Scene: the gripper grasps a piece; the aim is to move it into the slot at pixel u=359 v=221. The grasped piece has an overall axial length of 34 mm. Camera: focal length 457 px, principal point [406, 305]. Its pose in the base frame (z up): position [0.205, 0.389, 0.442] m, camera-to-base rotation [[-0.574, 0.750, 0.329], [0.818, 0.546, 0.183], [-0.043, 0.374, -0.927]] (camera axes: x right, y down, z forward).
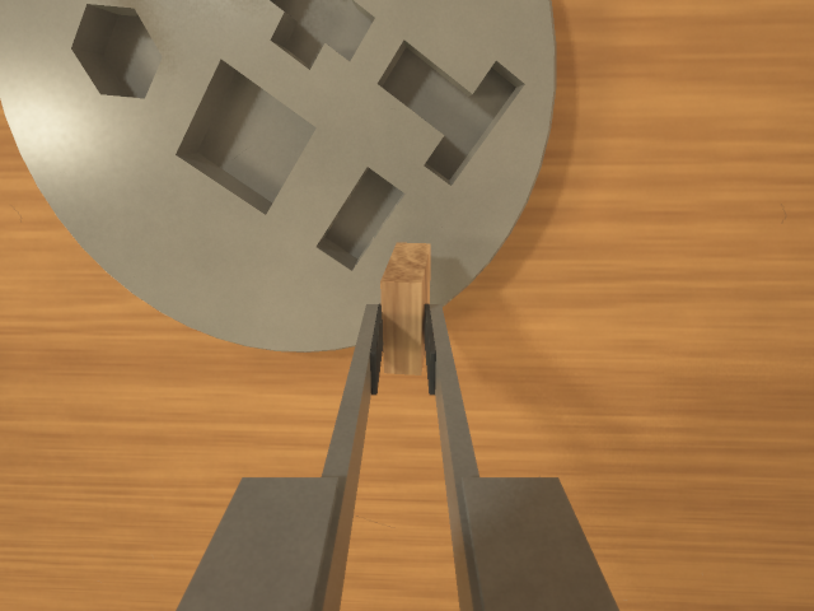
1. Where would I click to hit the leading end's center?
[413, 284]
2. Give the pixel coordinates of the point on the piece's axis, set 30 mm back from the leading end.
[403, 325]
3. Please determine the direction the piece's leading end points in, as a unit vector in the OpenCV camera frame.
[0.12, -0.46, 0.88]
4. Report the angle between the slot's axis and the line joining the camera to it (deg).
14 degrees
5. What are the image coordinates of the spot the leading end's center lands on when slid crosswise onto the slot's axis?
[353, 229]
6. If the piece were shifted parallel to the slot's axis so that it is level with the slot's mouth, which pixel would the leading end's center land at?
[414, 272]
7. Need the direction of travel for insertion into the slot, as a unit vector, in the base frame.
[0.00, 0.00, -1.00]
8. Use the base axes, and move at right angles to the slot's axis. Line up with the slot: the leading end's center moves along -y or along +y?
-y
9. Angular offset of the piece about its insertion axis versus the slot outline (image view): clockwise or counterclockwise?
counterclockwise
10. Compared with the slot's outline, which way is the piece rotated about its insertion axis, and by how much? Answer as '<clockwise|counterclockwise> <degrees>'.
counterclockwise 35
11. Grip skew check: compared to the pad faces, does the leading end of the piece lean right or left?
Right
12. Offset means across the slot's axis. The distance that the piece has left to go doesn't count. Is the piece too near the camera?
No
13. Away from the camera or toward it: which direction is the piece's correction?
Toward the camera.
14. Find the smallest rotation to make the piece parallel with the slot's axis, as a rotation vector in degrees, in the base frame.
[0, -7, 0]
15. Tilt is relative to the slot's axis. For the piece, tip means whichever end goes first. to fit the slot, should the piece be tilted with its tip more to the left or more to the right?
left
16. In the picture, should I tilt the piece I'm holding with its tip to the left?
Yes
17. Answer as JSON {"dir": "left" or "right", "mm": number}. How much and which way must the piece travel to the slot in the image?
{"dir": "left", "mm": 26.8}
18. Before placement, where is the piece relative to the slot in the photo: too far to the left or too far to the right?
It's too far to the right.
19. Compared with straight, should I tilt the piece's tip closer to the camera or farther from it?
Farther from the camera.
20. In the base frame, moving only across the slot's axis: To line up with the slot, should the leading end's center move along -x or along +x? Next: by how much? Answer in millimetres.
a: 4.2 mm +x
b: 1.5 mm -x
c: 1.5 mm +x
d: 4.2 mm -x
d
